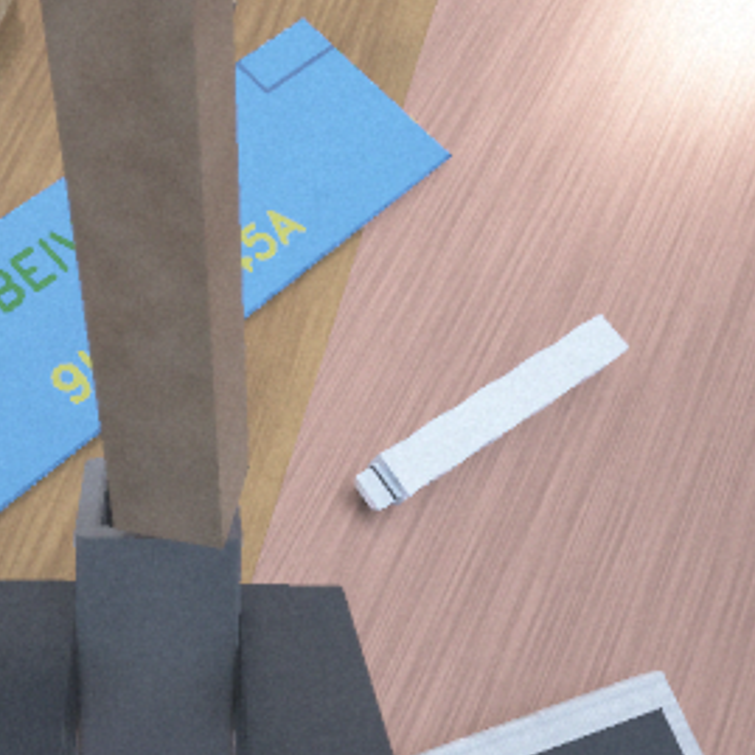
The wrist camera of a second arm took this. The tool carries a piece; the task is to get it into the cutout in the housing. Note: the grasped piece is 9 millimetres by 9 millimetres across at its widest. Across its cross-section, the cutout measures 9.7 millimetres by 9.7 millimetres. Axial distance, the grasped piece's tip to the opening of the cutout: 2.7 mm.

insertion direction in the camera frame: [-0.01, 0.95, 0.32]

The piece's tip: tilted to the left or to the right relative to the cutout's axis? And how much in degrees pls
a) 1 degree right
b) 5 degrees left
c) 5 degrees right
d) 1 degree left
c

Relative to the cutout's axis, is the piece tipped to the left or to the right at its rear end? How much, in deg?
5 degrees left
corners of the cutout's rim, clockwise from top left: (106, 468), (212, 470), (217, 526), (100, 524)

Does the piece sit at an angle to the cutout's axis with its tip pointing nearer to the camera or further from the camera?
further

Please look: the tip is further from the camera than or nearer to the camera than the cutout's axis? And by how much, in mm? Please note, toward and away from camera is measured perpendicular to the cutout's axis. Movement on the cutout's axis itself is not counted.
5 mm nearer
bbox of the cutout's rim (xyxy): [100, 468, 217, 526]

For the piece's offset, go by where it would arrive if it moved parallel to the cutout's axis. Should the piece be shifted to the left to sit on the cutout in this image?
Yes

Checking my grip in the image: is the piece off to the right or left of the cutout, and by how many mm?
Right, 2 mm
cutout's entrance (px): (159, 496)
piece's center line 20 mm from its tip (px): (166, 300)
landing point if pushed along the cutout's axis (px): (182, 527)

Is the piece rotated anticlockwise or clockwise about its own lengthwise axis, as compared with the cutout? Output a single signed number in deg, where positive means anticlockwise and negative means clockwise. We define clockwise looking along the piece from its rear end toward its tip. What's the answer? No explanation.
-17

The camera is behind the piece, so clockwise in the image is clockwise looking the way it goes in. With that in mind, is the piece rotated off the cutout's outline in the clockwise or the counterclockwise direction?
It's rotated off in the clockwise direction.

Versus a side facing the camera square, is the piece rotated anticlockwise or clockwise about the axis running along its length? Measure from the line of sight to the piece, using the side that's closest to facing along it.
clockwise
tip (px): (183, 498)
